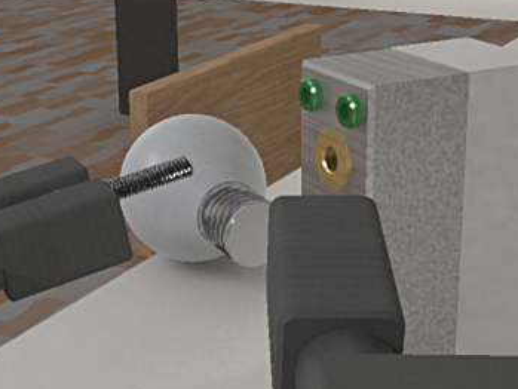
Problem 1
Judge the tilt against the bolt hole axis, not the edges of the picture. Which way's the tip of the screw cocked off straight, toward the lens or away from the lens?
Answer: Toward

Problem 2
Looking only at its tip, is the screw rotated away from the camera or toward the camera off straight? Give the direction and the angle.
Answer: Toward the camera, 6°

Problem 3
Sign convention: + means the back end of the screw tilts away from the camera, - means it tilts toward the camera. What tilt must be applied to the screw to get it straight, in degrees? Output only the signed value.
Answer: -6

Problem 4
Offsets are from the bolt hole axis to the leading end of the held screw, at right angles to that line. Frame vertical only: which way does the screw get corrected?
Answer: Toward the bottom

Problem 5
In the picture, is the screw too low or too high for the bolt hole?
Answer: It's too high in the picture.

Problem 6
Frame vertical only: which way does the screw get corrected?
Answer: Toward the bottom

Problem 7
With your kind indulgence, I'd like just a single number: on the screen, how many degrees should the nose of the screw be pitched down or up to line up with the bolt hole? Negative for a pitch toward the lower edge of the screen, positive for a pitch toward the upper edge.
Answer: -9°

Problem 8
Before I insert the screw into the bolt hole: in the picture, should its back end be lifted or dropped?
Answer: Lifted

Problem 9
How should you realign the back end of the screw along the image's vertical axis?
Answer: Tilt it up

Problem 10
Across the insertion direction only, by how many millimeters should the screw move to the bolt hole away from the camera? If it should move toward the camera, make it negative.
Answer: +1.1 mm

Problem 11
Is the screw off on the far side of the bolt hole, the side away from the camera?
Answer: No
